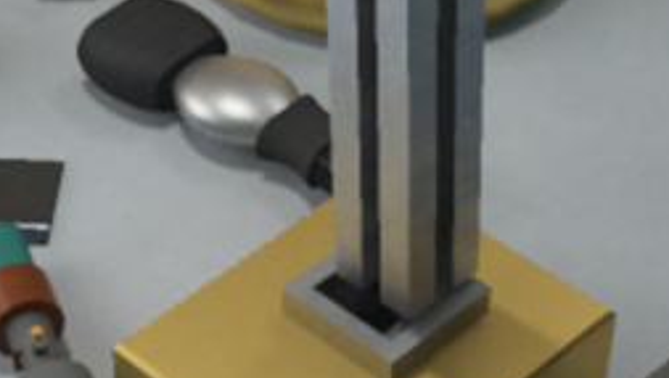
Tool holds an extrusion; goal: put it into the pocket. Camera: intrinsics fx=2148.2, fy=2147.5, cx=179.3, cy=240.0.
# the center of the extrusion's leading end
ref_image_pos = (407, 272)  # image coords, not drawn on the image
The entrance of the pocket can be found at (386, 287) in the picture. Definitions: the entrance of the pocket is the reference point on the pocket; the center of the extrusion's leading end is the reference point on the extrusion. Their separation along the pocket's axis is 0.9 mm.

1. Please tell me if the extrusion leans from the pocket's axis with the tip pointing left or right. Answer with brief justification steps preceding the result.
Tip at (407, 272)
50 mm back along its center line: (406, 66)
If it were straight, that would be at (420, 73)
The difference has a component of 15.2 px left
At about 5.48 px/mm, that's 15.2 / 5.48 = 2.8 mm
Its top leans asin(2.8 / 50) = 3° that way, so its tip points right
=> Right
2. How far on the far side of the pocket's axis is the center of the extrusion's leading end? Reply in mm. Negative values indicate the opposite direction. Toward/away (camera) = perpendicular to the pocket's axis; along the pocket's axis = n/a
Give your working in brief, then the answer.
Tip at (407, 272), pocket at (386, 287)
Gap along the axis ≈ 0.9 mm
Pushed straight in, it lands at (406, 275)
Its miss has a component of 13.8 px away from the camera
Scale that way ≈ 3.46 px/mm
Offset = 13.8 / 3.46 = 4.0 mm
=> 4.0
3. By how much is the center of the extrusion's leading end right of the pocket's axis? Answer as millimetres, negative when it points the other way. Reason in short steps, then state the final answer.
Tip at (407, 272), pocket at (386, 287)
Gap along the axis ≈ 0.9 mm
Pushed straight in, it lands at (406, 275)
Its miss has a component of 19.6 px right
Scale that way ≈ 5.06 px/mm
Offset = 19.6 / 5.06 = 3.9 mm
=> 3.9
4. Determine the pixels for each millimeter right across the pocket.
5.1
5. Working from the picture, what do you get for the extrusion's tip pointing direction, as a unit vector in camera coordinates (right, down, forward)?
[0.07, 0.77, 0.64]
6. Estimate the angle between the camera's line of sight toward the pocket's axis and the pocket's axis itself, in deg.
46 deg
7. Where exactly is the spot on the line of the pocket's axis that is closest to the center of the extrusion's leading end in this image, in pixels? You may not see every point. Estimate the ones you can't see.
(386, 284)
